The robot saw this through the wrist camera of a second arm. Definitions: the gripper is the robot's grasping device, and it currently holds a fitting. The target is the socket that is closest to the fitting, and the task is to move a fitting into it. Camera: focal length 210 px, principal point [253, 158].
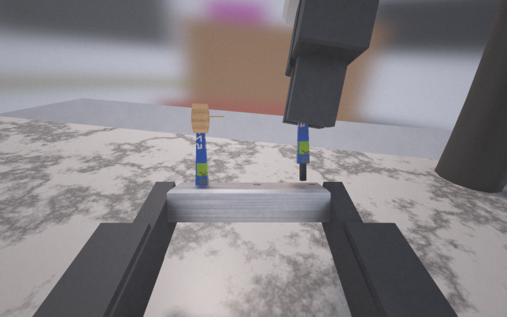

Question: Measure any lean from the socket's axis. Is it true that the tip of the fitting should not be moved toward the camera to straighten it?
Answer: No

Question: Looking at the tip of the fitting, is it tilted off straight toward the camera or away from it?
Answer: Away

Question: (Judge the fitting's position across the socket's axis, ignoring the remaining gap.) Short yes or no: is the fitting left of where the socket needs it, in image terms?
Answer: Yes

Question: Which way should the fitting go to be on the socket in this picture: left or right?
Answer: right
